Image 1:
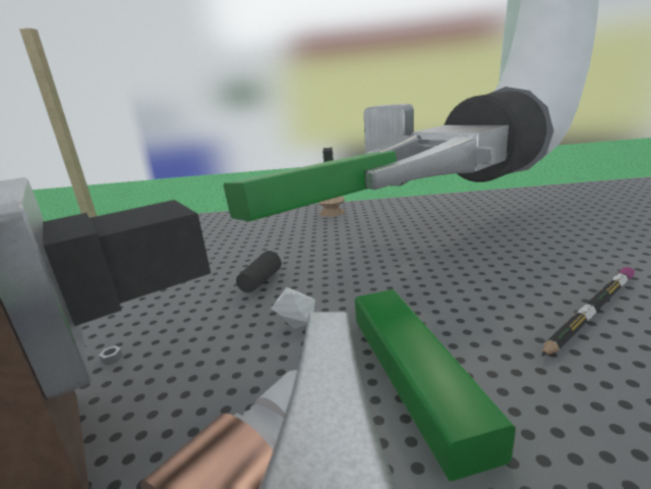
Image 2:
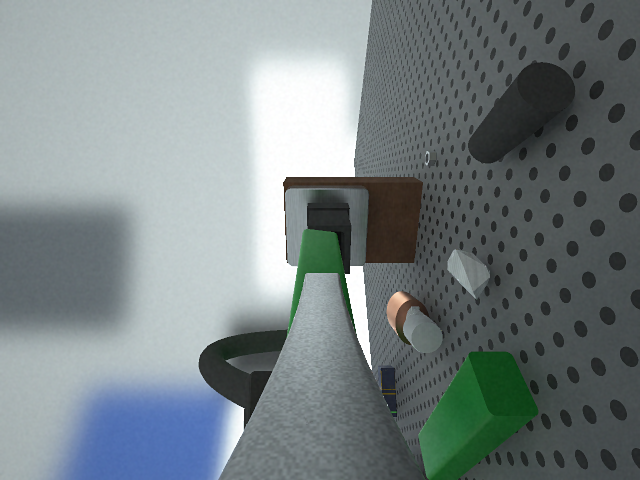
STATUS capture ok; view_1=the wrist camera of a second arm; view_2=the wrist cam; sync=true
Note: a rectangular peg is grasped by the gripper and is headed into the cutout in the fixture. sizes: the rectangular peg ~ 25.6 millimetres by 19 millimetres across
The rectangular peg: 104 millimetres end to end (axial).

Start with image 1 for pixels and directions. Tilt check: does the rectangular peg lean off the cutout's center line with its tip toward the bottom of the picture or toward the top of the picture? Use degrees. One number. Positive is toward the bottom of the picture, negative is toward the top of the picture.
0
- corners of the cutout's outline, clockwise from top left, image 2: (314, 231), (345, 231), (343, 268), (314, 269)

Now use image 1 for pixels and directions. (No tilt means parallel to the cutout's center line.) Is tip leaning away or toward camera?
toward
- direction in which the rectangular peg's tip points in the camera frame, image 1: [-0.79, 0.28, -0.55]
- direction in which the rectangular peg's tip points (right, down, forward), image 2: [-0.01, -0.31, 0.95]
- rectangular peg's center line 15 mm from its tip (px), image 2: (317, 262)

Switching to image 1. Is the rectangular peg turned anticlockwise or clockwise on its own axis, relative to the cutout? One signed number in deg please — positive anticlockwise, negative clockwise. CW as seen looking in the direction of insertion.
-7
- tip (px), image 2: (317, 252)
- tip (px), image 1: (236, 201)

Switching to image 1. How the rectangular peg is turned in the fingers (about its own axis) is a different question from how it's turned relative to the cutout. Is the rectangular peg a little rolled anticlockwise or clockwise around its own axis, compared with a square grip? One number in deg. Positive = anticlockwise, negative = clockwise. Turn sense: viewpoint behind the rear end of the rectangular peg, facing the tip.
-7
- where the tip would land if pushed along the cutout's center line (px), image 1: (182, 214)

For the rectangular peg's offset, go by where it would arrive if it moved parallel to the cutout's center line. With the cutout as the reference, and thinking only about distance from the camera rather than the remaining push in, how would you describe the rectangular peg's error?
Further from the camera than the target

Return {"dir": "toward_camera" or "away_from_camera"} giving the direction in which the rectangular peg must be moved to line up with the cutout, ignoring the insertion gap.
{"dir": "toward_camera"}
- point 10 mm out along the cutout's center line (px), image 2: (329, 256)
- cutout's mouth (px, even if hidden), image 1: (192, 234)
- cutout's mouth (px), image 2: (329, 250)
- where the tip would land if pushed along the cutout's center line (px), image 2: (317, 236)
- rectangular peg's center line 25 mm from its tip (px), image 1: (279, 191)
